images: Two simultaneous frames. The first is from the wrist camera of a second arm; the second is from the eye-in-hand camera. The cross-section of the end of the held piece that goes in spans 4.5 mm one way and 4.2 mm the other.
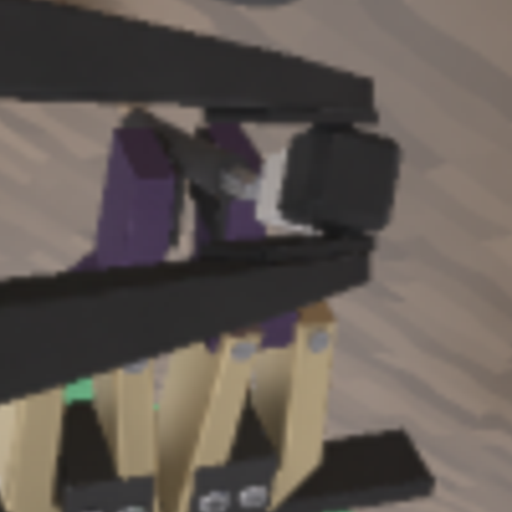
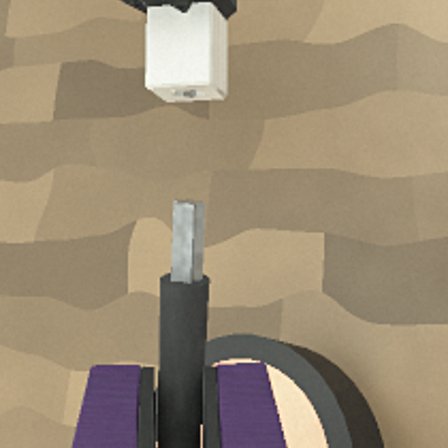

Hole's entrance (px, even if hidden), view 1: [289, 194]
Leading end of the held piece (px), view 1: [255, 191]
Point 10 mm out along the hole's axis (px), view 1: [265, 201]
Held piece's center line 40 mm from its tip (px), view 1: [171, 146]
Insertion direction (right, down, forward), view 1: [0.41, -0.09, -0.91]
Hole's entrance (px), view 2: [187, 93]
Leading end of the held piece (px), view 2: [187, 201]
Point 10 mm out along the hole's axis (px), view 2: [186, 167]
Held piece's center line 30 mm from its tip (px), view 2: [179, 426]
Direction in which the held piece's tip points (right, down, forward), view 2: [0.04, -1.00, 0.01]
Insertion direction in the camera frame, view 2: [0.00, -0.95, 0.31]
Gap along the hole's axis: 1.43 cm
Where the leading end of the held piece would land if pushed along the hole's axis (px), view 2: [188, 97]
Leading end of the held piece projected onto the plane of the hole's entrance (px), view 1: [290, 180]
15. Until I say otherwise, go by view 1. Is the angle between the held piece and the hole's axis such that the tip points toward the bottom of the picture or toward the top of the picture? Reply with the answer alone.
Down
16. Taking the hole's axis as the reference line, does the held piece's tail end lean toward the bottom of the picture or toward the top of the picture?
Up
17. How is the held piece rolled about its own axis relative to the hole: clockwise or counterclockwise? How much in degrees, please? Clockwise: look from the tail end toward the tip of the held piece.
Unclear from this view: probably between 9.0° clockwise and 29.0° counterclockwise. I'd look again from closer, or from another side.
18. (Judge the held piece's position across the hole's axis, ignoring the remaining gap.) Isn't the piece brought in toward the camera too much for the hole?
No
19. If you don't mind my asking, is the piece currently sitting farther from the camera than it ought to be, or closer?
farther
